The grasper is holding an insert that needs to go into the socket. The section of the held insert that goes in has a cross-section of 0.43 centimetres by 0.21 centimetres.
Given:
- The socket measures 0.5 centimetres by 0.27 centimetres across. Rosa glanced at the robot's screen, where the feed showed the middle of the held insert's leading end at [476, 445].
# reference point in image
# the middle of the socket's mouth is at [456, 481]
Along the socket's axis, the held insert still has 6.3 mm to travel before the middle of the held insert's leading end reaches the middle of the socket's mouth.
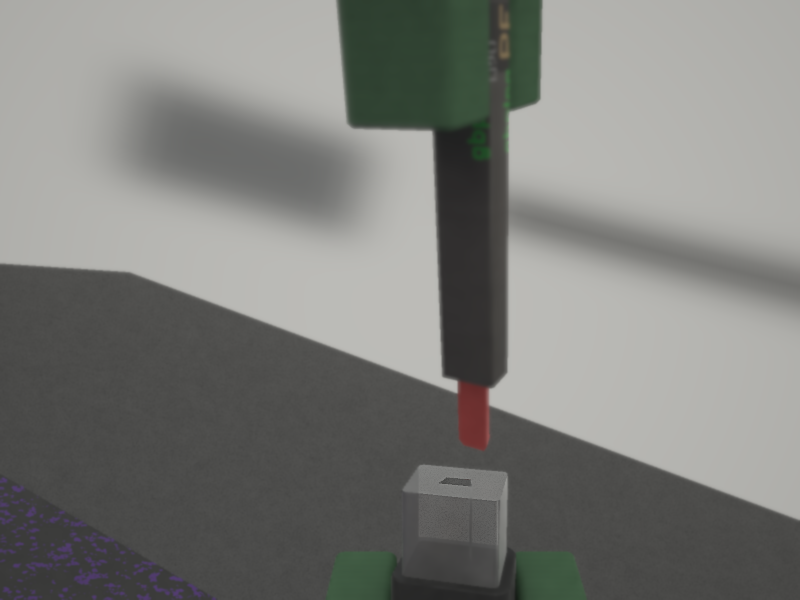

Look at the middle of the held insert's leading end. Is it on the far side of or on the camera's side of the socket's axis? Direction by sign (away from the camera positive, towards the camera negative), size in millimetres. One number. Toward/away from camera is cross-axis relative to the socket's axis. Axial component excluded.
-2.3
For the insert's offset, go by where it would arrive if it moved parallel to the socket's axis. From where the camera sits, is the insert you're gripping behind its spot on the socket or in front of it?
In front
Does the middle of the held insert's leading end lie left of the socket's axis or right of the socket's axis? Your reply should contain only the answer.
right
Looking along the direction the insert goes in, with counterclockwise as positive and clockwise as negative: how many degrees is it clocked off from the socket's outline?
-17°
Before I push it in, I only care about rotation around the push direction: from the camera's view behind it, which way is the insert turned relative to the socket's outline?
Clockwise
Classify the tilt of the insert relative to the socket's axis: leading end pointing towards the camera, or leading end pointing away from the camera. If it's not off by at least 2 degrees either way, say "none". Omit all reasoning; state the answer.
away
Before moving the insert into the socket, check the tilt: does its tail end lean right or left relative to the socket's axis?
left
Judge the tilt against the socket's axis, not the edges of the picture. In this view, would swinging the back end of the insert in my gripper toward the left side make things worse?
Yes
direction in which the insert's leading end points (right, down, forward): [0.05, 0.92, 0.38]
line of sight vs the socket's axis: 69 degrees
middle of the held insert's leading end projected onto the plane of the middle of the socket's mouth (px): [475, 488]
